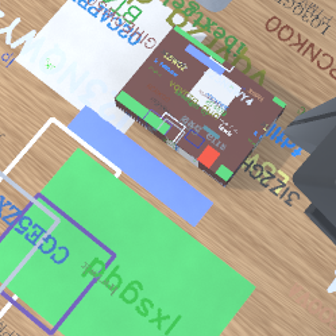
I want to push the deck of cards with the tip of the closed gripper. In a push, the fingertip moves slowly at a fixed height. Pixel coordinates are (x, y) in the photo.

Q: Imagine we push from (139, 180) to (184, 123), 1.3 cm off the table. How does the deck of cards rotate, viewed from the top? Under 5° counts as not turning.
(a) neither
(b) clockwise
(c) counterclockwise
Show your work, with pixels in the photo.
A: In the photo, it goes mostly up.
The center of mass is at (199, 105).
The push's line passes through the center of mass.
Pushing up, through the center of mass, slides it with almost no turn.
Answer: a
